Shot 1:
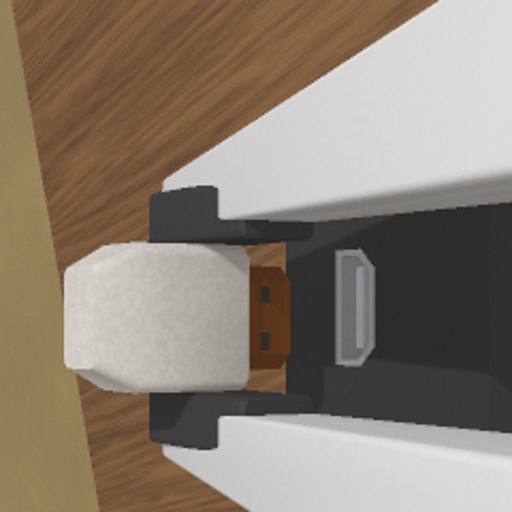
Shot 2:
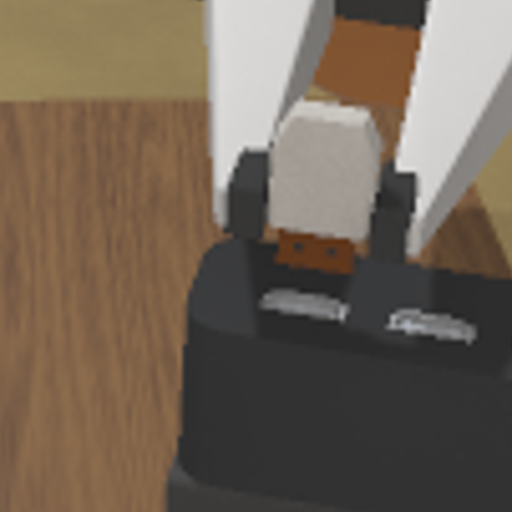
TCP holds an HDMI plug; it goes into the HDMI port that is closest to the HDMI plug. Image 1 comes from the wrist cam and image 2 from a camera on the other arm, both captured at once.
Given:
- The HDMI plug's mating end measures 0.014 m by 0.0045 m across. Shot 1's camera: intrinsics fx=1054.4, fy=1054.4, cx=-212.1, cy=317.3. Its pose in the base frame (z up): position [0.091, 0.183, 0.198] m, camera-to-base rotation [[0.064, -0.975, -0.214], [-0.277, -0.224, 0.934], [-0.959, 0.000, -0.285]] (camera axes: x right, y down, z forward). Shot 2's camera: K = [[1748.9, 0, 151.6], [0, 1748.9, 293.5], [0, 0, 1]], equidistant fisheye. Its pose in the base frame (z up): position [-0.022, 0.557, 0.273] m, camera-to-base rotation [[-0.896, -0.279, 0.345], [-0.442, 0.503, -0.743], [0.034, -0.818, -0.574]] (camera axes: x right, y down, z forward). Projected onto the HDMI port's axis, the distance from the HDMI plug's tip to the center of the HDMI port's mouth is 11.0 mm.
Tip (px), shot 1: x=279, y=317
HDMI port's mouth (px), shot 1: x=355, y=307
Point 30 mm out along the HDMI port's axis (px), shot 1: x=169, y=307
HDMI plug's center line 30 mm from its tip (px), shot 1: x=89, y=317
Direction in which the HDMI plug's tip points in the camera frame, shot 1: [0.95, 0.00, 0.31]
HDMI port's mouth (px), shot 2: x=304, y=304
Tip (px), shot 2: x=315, y=263
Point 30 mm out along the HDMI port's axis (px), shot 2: x=318, y=169
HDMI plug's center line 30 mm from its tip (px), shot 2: x=330, y=120
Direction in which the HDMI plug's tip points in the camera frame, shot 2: [-0.04, 0.83, 0.55]
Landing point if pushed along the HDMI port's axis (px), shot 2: x=310, y=311
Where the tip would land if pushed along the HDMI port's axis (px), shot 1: x=344, y=317

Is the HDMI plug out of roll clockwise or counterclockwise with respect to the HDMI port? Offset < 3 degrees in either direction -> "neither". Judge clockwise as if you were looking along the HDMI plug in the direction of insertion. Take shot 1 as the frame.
neither

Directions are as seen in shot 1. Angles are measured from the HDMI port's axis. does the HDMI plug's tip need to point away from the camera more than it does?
no

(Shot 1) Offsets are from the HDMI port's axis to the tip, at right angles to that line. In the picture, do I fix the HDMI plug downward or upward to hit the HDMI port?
Fix it upward in the picture.

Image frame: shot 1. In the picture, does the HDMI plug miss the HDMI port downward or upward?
It misses downward in the picture.

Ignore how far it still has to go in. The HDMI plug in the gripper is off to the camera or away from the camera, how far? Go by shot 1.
Away from the camera, 1.9 mm.

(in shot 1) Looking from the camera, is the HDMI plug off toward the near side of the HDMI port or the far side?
Far side

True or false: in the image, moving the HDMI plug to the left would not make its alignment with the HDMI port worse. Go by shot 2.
True

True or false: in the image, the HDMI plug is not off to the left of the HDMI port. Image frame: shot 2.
True
